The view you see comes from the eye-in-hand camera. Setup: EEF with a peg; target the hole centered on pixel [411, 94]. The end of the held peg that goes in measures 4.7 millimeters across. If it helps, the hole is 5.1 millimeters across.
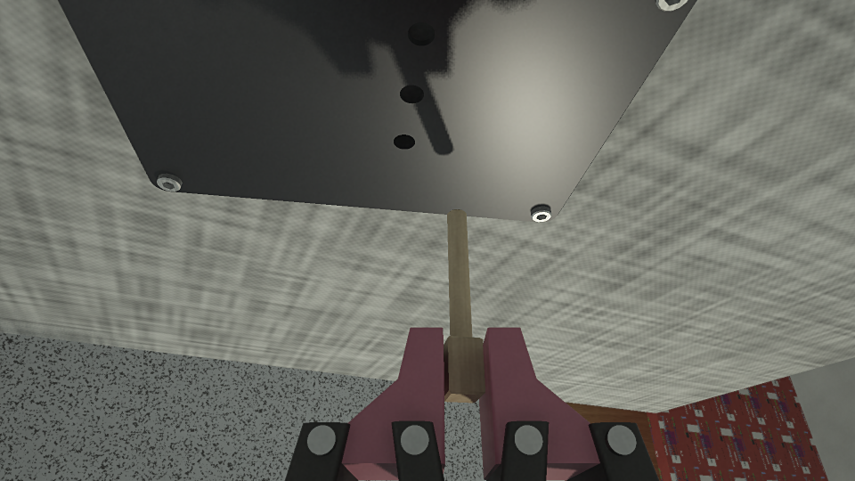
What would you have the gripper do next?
Shift the peg 9.8 mm to the left and 27.9 mm toward the viewer. Then guide it straight in.

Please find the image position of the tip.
[456, 213]

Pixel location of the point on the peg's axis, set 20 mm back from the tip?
[459, 288]

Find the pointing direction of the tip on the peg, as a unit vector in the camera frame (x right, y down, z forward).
[0.00, -0.85, 0.52]

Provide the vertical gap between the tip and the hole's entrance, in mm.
11.2 mm
